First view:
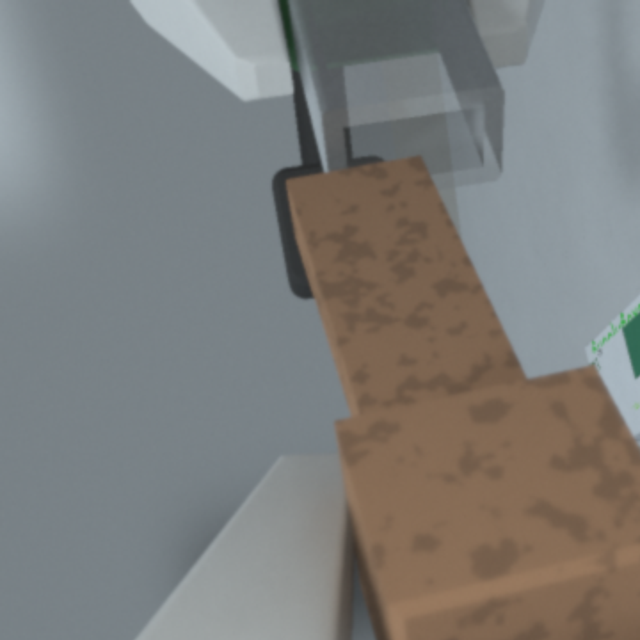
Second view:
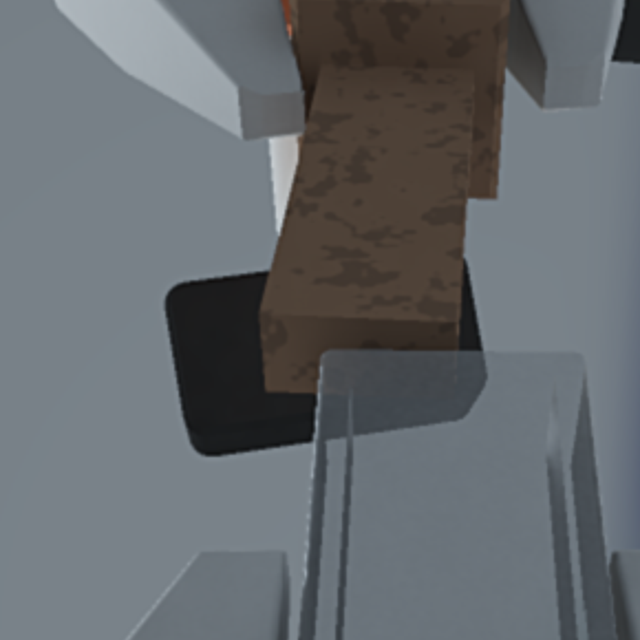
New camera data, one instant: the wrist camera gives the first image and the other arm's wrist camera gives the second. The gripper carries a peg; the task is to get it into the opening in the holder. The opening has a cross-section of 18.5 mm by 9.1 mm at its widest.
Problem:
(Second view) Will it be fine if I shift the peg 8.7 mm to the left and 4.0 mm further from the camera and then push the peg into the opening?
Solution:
No. That move goes the wrong way. Swing the peg's back end 3° to the left and 4° nearer to the camera, pivoting on its tip. Move the peg 8.7 mm to the right and 4.0 mm further from the camera. Then push it straight in.
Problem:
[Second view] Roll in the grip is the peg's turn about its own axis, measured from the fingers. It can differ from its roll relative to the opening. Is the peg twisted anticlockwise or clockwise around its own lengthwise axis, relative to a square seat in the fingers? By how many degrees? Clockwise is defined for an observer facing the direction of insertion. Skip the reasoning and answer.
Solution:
anticlockwise, 1°
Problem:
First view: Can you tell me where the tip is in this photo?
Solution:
(357,196)
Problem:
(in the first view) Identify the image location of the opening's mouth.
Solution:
(415,147)
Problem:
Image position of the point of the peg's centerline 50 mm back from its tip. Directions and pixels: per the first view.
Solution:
(460,462)
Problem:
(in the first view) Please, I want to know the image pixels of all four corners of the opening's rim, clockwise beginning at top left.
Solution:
(343,127), (484,106), (483,166), (349,187)
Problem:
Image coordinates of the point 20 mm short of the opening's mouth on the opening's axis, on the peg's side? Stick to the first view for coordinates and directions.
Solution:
(448,246)
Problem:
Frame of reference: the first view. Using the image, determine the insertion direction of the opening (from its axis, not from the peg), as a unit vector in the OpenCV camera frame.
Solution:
[-0.21, -0.80, 0.55]
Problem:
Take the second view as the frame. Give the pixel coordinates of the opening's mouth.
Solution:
(451,412)
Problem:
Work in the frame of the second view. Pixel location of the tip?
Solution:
(358,357)
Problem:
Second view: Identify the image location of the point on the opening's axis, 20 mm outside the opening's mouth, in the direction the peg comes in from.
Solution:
(449,280)
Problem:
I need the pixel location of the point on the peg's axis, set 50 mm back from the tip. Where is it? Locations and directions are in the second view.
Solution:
(397,109)
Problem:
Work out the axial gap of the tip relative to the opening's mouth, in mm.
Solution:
2.7 mm
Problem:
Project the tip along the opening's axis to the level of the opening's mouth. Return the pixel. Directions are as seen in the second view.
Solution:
(357,376)
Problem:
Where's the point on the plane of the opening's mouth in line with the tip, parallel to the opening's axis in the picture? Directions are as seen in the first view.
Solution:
(353,183)
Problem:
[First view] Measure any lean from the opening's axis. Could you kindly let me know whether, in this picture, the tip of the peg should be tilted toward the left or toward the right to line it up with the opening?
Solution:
The tip should be tilted toward the right.
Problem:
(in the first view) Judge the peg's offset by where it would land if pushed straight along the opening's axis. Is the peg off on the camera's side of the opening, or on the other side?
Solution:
the other side
